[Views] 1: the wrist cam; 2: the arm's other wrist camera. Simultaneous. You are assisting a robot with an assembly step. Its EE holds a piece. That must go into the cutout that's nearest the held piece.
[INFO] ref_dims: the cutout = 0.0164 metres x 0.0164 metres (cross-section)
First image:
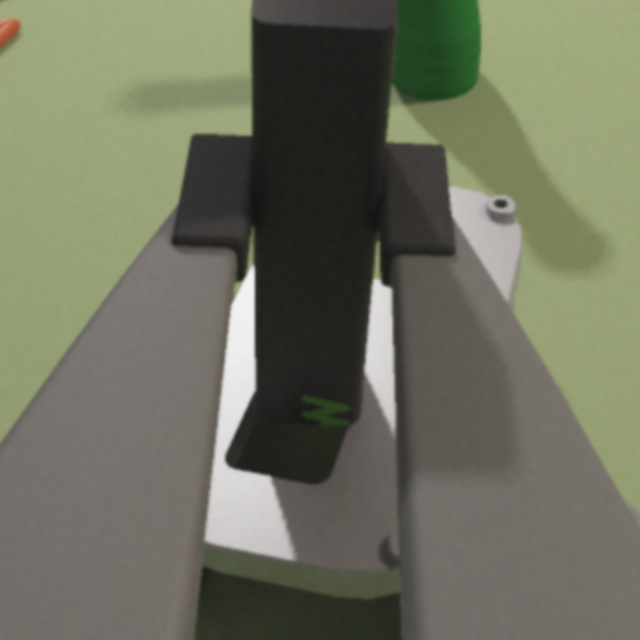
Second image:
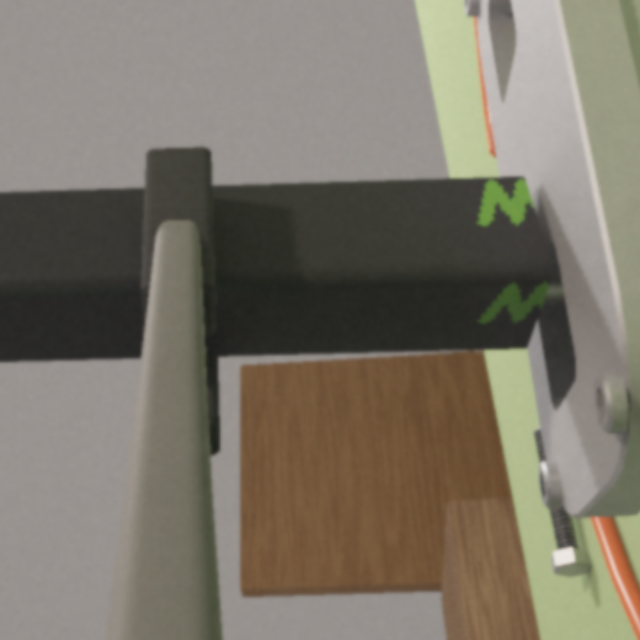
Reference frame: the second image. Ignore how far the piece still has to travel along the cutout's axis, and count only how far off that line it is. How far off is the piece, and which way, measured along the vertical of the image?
8 mm toward the top

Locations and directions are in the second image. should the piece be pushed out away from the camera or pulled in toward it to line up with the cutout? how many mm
pulled in toward the camera, 2 mm

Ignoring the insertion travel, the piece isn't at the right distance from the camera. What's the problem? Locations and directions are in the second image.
It's too far from the camera.

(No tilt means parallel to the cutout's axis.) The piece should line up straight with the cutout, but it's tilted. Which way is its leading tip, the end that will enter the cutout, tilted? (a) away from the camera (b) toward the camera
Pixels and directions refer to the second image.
a

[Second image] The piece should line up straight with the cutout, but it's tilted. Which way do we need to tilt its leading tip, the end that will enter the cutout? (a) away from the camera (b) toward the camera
b

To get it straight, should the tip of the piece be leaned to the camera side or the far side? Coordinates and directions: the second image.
Lean it 6° to the camera side.

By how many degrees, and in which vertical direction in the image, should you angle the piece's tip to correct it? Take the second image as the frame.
2° up

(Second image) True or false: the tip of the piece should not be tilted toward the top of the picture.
False
